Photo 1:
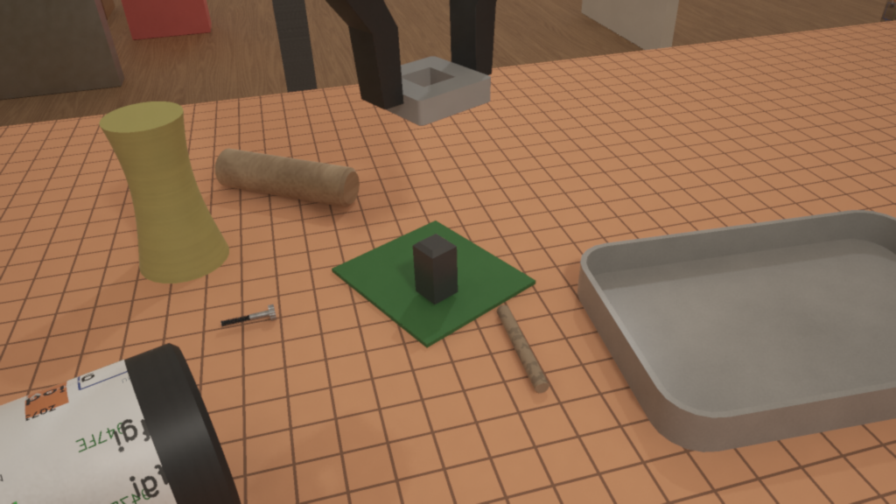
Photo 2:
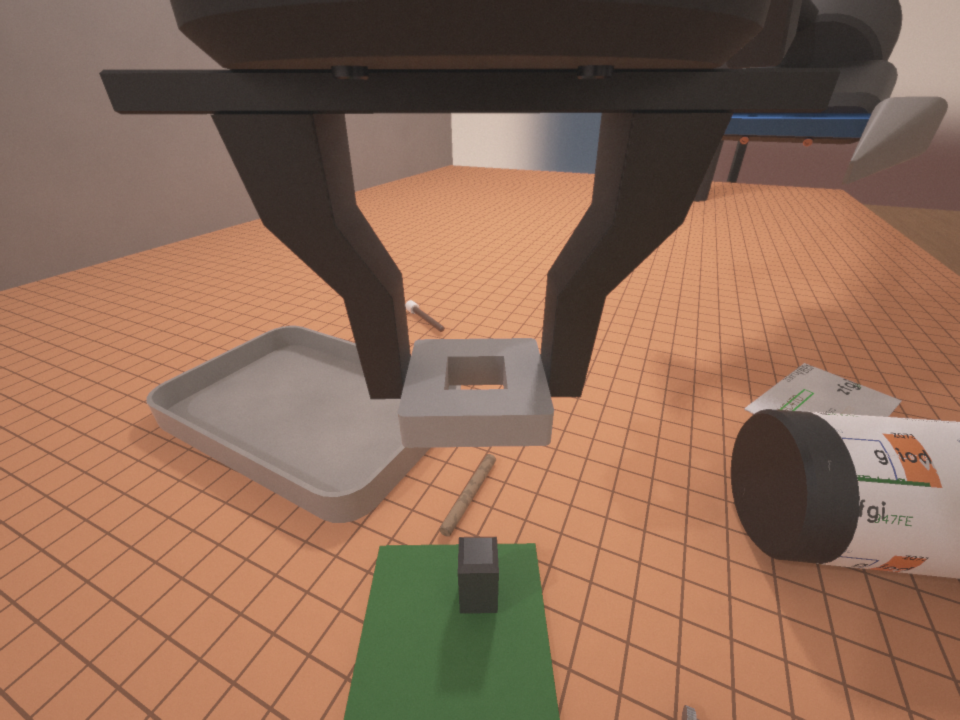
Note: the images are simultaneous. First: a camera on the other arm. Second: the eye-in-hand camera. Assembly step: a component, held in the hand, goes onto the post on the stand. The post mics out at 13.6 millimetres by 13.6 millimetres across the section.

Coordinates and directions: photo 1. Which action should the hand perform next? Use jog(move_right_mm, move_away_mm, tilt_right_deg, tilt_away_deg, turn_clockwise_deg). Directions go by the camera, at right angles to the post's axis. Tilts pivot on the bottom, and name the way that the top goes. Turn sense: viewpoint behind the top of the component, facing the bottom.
jog(-0.1, -0.1, 0, 0, 0)
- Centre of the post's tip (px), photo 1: [434, 242]
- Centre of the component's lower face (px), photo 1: [428, 101]
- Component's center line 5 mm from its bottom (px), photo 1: [427, 88]
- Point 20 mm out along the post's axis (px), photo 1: [432, 201]
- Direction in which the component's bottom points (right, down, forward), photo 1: [0.02, 0.82, 0.56]
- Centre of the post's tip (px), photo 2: [478, 550]
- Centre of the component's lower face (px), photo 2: [476, 401]
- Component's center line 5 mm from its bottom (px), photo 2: [475, 386]
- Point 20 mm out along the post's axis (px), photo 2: [477, 511]
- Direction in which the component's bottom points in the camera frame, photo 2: [0.01, 0.85, 0.53]
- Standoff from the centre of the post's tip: 63.4 mm
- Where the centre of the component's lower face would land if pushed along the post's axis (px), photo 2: [477, 550]
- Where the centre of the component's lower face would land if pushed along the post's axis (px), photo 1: [434, 241]
